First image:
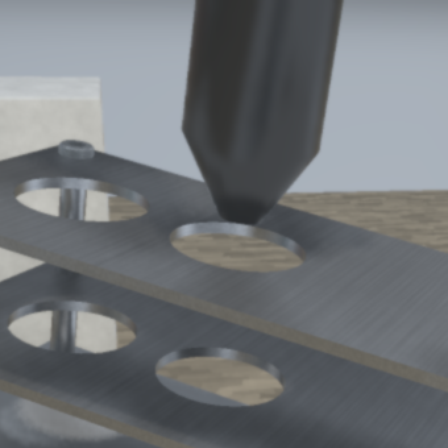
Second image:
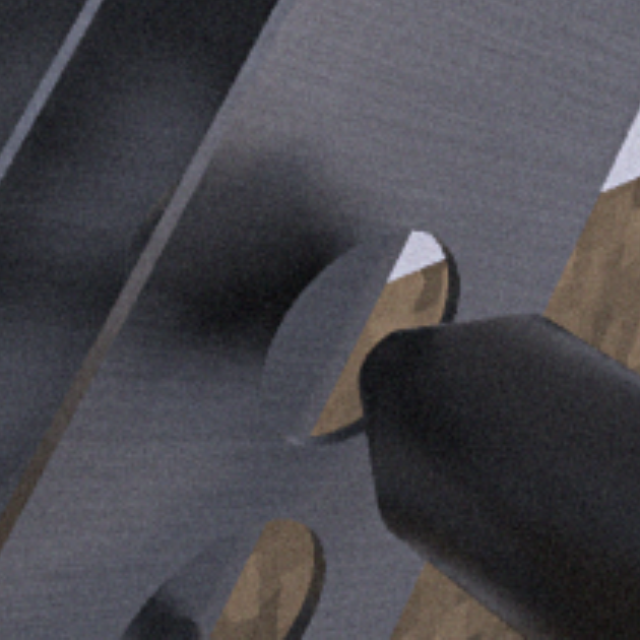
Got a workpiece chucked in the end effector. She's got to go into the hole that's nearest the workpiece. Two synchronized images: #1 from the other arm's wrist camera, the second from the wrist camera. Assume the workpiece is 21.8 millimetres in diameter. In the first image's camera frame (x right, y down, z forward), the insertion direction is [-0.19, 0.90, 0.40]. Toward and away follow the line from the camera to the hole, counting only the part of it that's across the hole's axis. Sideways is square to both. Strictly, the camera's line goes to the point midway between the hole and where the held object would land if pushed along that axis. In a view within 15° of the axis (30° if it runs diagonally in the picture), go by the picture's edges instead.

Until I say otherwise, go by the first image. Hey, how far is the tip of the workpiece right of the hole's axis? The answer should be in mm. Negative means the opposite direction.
-0.3
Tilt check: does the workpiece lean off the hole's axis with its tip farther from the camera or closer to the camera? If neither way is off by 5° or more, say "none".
none
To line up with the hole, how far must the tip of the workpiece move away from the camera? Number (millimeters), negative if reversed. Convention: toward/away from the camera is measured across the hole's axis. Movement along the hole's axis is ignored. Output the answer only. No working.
-0.8
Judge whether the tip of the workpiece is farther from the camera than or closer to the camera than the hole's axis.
farther
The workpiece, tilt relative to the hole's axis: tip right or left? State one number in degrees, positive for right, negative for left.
0
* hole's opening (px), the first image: (238, 245)
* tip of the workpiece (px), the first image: (240, 217)
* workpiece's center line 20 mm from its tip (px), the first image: (257, 95)
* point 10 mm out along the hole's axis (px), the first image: (246, 187)
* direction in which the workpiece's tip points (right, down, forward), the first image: [-0.19, 0.90, 0.40]
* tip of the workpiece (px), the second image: (389, 363)
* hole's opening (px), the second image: (367, 337)
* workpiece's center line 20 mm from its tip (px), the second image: (531, 462)
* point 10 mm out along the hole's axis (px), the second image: (432, 382)
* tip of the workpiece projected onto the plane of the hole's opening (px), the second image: (360, 342)
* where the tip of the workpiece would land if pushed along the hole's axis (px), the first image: (237, 244)
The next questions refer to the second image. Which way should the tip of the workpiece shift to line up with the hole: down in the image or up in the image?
up
